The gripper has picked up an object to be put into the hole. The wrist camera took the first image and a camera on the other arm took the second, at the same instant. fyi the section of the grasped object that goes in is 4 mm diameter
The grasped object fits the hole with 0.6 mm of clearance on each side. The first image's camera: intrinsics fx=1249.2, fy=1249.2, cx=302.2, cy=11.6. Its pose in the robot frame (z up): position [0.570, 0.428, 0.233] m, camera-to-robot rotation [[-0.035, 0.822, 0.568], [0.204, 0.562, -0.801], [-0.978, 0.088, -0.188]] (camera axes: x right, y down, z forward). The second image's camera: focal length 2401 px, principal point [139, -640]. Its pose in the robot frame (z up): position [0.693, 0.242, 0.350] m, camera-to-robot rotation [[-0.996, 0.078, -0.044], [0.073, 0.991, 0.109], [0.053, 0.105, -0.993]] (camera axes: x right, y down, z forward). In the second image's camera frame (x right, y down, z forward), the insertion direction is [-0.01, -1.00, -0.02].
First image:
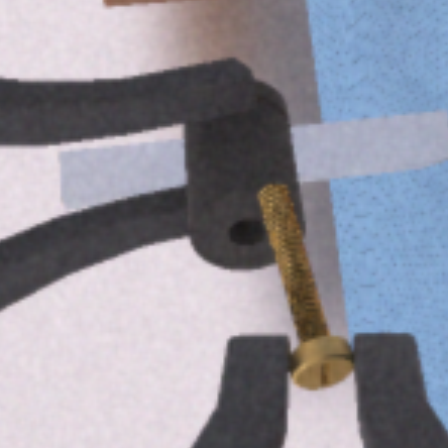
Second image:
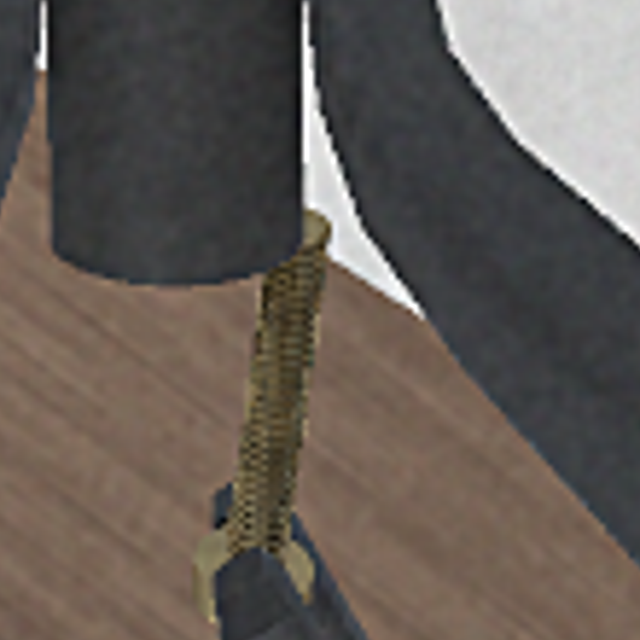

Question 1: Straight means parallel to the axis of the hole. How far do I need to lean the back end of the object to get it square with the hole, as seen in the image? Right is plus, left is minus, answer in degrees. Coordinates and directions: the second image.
8°

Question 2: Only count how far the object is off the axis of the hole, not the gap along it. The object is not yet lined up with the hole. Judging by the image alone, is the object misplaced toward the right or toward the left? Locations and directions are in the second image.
Toward the right

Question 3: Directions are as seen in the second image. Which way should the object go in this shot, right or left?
It should go left.

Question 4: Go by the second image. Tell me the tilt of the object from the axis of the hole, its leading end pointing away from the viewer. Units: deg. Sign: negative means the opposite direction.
-7

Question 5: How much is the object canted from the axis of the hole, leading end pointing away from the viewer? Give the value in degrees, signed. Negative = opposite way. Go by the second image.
-7

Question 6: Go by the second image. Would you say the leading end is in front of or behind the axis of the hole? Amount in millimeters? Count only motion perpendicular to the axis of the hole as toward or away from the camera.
Behind, 4 mm

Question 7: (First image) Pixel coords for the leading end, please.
[272, 192]

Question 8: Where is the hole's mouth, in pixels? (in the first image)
[247, 232]

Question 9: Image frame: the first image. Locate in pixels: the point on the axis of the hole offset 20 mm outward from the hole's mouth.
[261, 358]

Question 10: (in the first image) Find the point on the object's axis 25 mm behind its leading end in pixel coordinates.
[322, 365]

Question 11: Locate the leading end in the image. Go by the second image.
[301, 220]

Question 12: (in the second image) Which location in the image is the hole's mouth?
[176, 235]

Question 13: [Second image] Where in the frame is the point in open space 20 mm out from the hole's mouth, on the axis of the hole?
[180, 562]

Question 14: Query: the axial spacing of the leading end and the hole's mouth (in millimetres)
0 mm

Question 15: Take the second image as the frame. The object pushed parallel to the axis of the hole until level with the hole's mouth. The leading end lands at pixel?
[301, 212]

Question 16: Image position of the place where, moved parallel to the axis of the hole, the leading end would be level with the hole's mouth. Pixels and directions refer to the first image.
[272, 189]

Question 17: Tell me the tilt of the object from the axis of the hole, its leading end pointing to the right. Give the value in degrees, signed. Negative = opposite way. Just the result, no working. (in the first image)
-7
